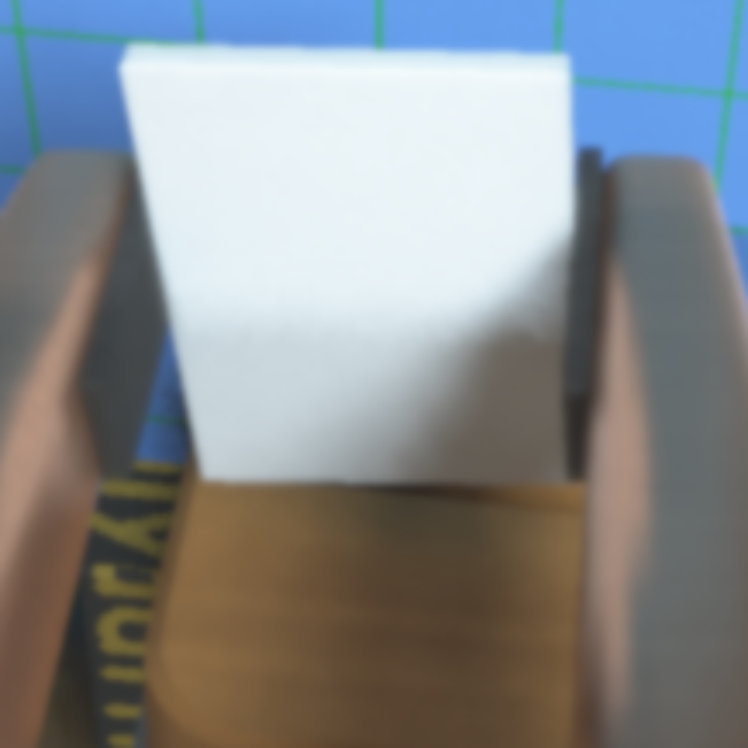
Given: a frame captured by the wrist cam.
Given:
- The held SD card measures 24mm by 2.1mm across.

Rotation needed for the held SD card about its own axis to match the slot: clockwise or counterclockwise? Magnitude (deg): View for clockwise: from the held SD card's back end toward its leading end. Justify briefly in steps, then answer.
Across its leading end, its midline runs from (206, 470) to (580, 475)
Matched to the slot, that would run from (206, 469) to (580, 476)
So it's rolled about 0°
Answer: 0 degrees
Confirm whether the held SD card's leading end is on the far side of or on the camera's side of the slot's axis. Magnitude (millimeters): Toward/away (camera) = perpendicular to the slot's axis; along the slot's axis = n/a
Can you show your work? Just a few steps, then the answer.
Leading end at (394, 472), slot at (482, 483)
Gap along the axis ≈ 4.0 mm
Pushed straight in, it lands at (390, 515)
Its miss has a component of 42.1 px towards the camera
Scale that way ≈ 10.9 px/mm
Offset = 42.1 / 10.9 = 3.9 mm
Answer: camera's side, 3.9 mm
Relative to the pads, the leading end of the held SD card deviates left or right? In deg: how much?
left, 1 degree
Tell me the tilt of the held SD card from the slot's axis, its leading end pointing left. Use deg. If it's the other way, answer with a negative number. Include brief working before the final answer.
Leading end at (394, 472)
30 mm back along its center line: (350, 89)
If it were straight, that would be at (431, 98)
The difference has a component of 82.1 px left
At about 18.47 px/mm, that's 82.1 / 18.47 = 4.4 mm
Its back end leans asin(4.4 / 30) = 8° that way, so its leading end points right
Answer: -8
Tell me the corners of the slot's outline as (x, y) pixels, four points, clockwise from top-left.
(293, 440), (670, 486), (669, 526), (285, 480)
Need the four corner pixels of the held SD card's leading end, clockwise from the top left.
(209, 458), (581, 464), (580, 487), (203, 481)
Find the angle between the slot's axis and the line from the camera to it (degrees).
44 degrees
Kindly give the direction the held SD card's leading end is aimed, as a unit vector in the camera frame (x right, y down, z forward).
[-0.05, 0.70, 0.72]
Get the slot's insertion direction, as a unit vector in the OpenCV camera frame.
[-0.19, 0.68, 0.71]
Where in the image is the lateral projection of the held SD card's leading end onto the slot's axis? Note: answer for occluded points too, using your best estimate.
(488, 441)
